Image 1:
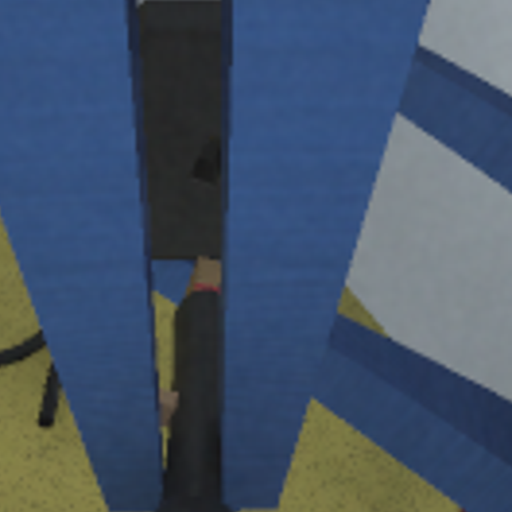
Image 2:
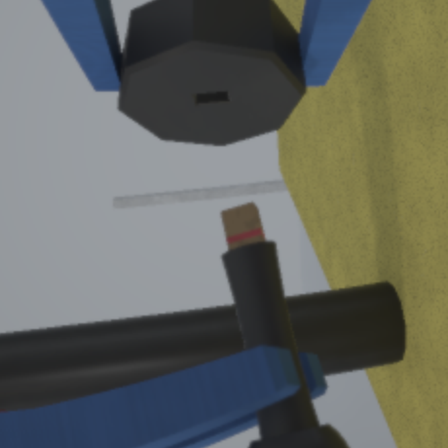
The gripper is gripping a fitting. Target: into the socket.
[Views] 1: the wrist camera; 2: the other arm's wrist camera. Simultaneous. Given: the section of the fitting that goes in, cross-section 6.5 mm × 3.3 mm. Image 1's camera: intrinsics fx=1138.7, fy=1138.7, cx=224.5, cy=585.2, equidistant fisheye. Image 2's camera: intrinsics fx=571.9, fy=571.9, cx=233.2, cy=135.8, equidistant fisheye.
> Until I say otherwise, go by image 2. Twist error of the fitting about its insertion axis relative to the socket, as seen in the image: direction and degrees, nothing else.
counterclockwise 9°
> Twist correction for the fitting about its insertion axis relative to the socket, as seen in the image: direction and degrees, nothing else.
clockwise 9°
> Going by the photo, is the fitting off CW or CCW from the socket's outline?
It's off 9° CCW.
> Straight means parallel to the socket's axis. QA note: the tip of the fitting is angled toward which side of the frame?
Left
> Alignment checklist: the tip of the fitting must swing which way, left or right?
right
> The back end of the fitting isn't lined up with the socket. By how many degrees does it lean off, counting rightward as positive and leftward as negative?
+10°
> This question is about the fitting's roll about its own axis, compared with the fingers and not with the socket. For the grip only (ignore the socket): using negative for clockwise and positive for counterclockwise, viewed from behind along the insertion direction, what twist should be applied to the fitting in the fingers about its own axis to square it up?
15°
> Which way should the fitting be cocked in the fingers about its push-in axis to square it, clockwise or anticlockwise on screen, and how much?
anticlockwise, 15°
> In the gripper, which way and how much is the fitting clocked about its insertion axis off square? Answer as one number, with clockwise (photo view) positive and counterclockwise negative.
15°
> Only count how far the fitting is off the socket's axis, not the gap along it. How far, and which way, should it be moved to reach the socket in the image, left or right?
4.7 mm left
